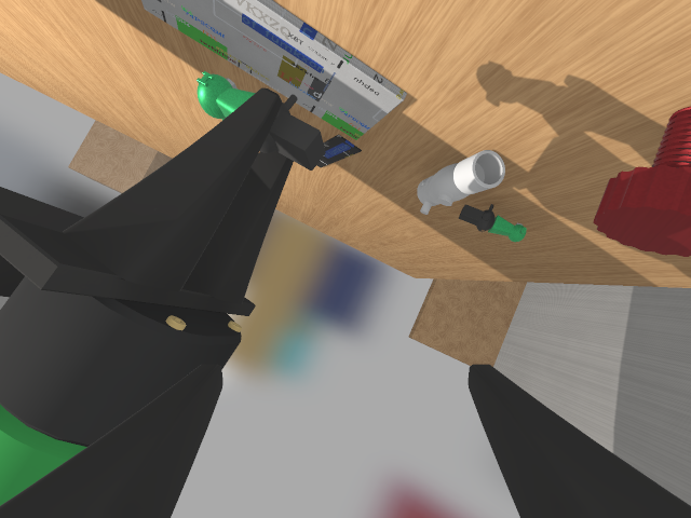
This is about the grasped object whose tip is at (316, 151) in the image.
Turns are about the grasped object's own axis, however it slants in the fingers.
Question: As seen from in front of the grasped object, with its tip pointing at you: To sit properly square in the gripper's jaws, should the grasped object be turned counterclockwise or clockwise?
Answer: Counterclockwise
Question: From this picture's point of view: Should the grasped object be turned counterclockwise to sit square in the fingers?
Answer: Yes
